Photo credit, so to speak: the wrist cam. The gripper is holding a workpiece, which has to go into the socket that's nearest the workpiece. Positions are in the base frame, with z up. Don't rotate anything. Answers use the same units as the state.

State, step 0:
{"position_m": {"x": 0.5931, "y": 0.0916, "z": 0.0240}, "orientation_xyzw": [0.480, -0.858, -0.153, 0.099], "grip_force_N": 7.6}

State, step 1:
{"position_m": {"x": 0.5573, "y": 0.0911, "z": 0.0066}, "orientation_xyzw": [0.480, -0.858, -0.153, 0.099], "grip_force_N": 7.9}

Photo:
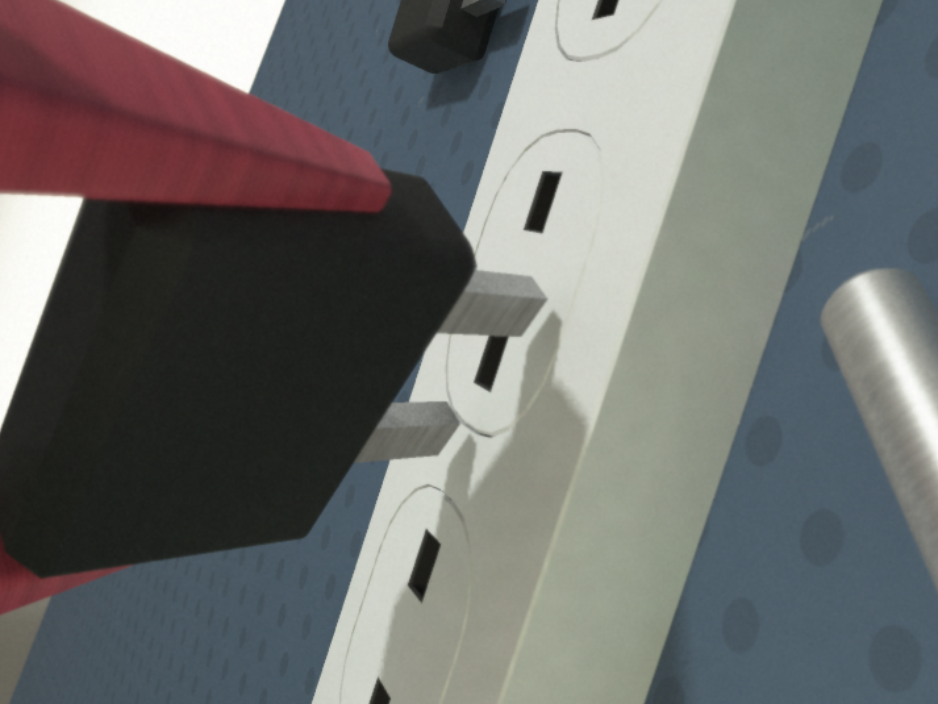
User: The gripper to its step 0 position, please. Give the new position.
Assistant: {"x": 0.5931, "y": 0.0916, "z": 0.0240}
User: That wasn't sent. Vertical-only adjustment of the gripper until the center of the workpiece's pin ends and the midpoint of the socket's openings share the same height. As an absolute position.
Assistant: {"x": 0.5573, "y": 0.0911, "z": 0.0033}
